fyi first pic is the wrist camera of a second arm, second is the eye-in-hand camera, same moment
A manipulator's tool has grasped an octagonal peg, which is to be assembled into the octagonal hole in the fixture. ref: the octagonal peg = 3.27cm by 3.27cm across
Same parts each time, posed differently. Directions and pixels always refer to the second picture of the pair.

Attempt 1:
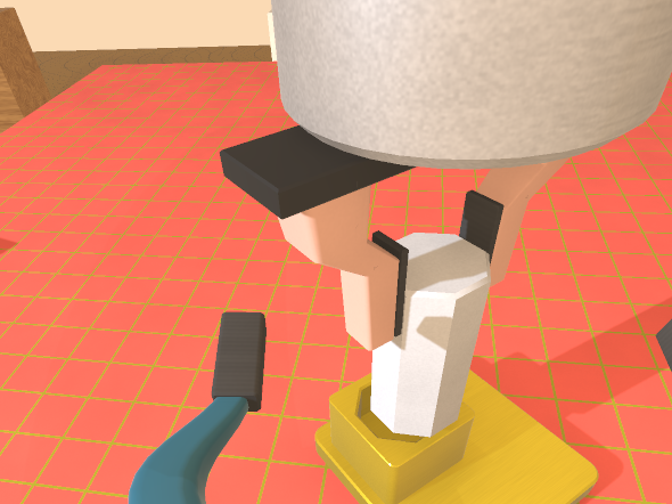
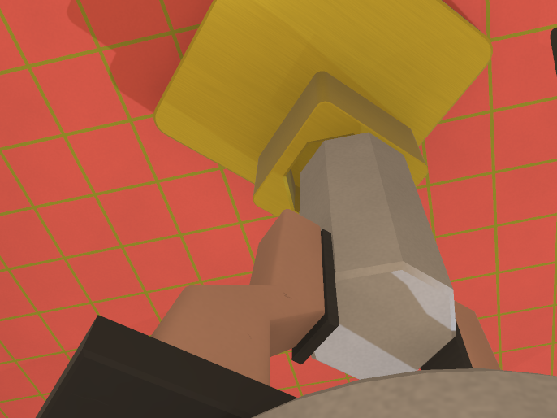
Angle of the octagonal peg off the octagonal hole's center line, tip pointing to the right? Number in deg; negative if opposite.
0.0
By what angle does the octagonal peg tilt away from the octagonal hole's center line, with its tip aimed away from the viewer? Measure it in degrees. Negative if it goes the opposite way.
0.0
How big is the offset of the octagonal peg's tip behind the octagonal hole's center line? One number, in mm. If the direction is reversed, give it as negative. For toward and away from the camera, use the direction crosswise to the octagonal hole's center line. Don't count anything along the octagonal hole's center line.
-5.4
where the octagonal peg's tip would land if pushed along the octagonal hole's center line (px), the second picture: [352, 169]
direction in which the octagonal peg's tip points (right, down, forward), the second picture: [-0.03, -0.55, 0.83]
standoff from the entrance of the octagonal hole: 8.2 mm

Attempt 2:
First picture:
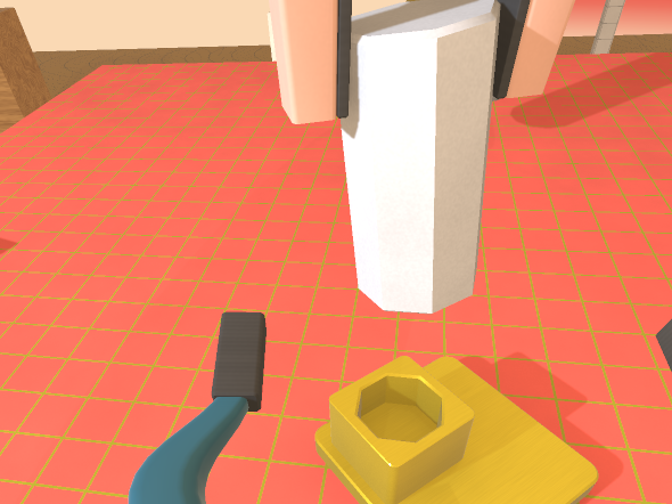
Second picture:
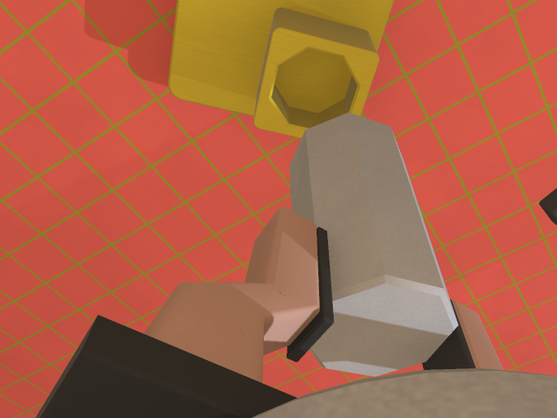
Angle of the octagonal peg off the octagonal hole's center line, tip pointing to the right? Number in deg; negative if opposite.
-0.9
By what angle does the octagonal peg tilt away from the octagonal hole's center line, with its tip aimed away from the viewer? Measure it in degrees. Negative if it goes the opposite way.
-5.6
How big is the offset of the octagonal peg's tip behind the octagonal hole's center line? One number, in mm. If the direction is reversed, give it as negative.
-4.7
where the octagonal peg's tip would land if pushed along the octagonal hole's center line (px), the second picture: [332, 78]
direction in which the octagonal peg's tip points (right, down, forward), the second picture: [-0.07, -0.66, 0.74]
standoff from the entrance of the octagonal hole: 69.1 mm

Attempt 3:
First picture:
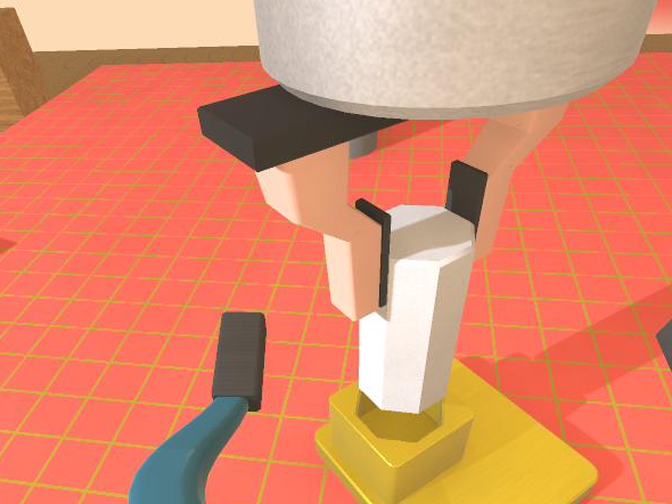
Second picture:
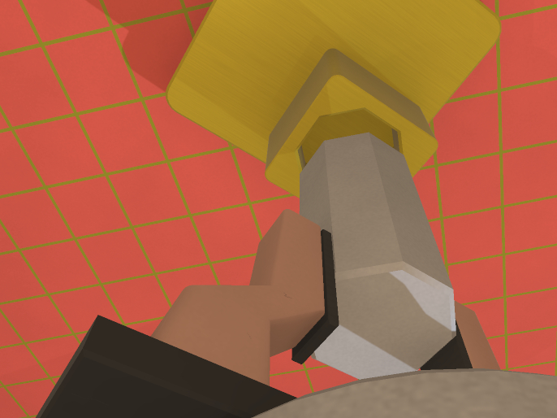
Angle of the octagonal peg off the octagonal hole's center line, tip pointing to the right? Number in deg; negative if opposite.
0.0
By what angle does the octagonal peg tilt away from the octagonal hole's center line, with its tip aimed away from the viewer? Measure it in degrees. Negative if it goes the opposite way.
0.0
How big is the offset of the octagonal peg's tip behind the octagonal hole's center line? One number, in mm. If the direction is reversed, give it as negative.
0.0
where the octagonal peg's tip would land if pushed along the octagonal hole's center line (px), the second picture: [350, 160]
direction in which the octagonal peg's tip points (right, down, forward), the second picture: [-0.03, -0.55, 0.83]
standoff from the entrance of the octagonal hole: 14.7 mm

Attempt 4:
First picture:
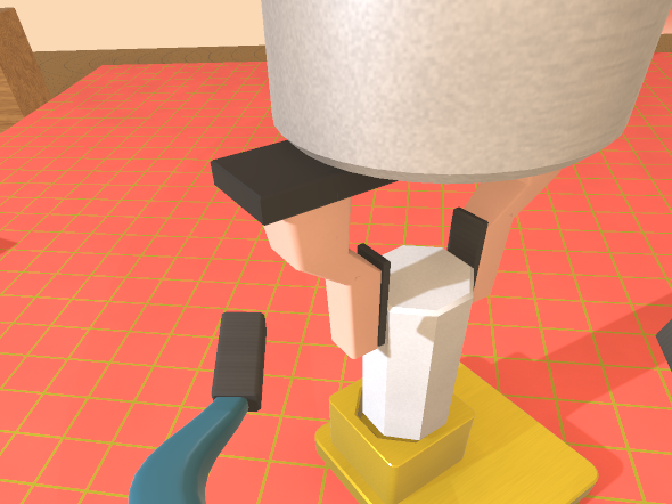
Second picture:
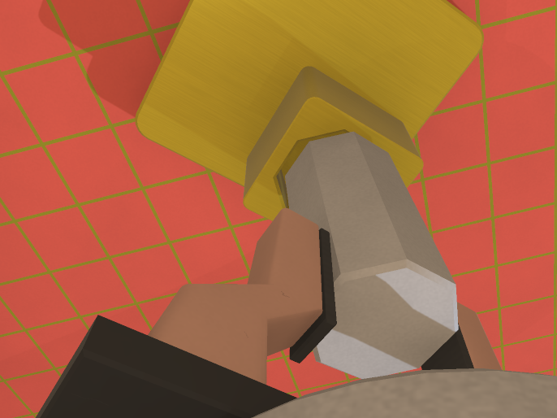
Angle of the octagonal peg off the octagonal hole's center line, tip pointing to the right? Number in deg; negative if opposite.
-2.5
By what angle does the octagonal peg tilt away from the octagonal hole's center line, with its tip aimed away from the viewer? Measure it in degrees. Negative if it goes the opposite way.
-0.5
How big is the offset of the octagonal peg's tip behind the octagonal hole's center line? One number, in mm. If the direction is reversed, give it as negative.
-2.2
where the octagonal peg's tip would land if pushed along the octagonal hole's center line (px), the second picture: [338, 177]
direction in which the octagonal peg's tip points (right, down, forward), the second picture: [-0.12, -0.55, 0.83]
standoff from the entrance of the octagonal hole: 2.8 mm
